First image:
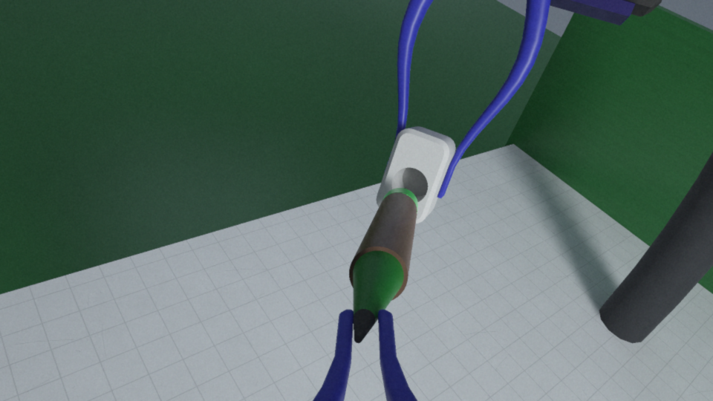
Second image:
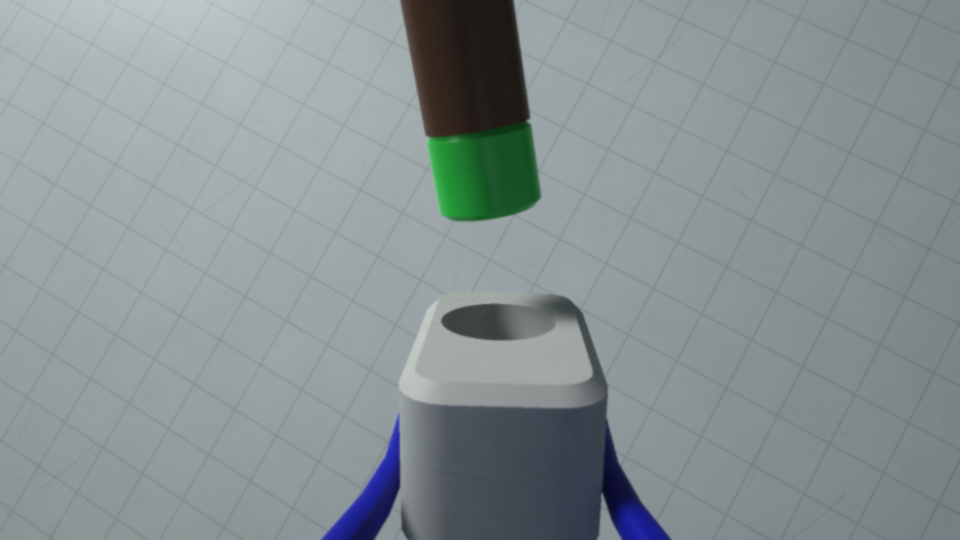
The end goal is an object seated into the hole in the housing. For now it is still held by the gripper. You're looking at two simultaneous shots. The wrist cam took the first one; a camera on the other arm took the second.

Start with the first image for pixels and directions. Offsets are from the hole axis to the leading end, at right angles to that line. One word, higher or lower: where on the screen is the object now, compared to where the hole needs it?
lower

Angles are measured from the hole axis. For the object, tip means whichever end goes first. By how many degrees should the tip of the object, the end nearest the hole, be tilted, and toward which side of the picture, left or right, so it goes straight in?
11° to the right

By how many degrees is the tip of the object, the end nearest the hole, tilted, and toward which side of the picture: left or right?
11° to the left

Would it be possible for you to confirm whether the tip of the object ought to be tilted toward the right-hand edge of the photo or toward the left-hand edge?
It ought to be tilted toward the right-hand edge.
